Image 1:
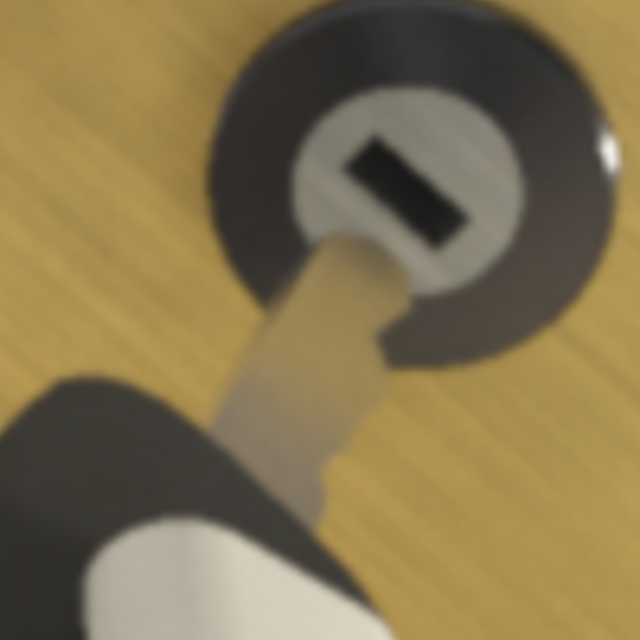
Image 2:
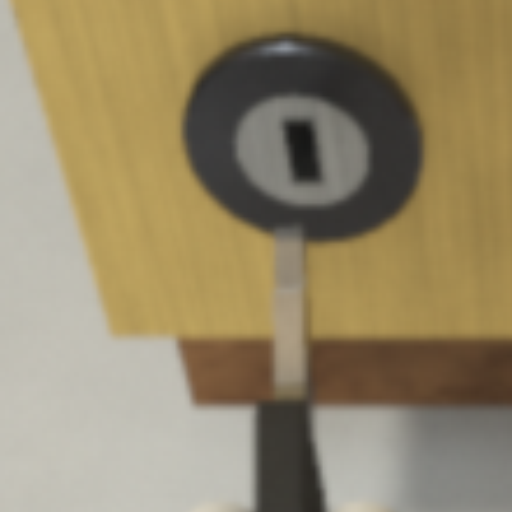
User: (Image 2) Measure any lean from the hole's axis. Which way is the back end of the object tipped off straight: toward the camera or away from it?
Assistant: The back end is tipped away from the camera.
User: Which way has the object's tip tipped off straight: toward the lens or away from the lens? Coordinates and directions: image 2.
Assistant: Toward the lens, by 3°.
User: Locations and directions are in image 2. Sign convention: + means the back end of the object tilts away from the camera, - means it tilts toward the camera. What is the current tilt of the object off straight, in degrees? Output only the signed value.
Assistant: +3
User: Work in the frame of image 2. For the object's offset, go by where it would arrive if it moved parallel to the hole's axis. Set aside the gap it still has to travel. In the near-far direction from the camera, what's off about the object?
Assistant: It's too far from the camera.
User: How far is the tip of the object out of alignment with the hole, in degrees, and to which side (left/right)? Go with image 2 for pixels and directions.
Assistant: 8 degrees, left
